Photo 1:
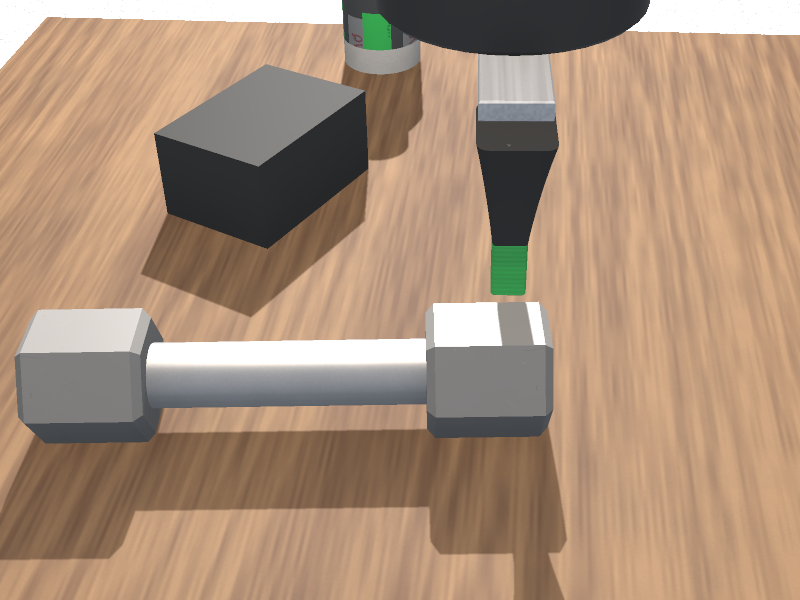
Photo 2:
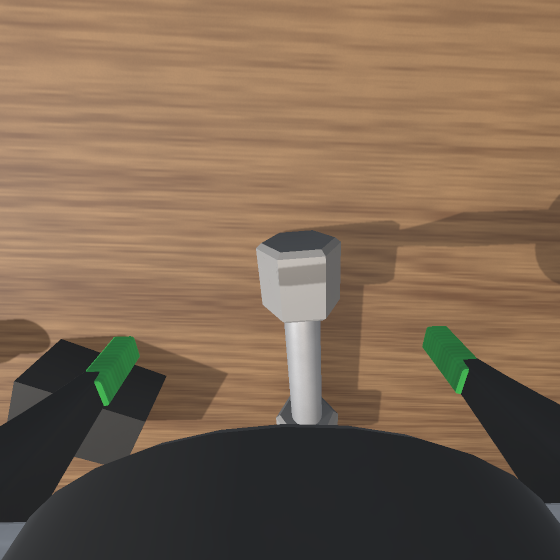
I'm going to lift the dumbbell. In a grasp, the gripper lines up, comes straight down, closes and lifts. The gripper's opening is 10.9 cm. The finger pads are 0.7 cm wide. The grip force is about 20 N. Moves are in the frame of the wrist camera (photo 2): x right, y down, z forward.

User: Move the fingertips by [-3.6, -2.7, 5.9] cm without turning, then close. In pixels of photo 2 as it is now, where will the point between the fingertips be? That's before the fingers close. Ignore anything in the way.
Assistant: [219, 274]

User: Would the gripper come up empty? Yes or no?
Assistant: Yes

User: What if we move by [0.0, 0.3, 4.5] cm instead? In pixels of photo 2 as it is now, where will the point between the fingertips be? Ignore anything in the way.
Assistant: [280, 329]

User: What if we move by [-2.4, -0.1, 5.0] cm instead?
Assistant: [238, 319]

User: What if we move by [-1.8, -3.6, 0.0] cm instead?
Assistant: [233, 246]
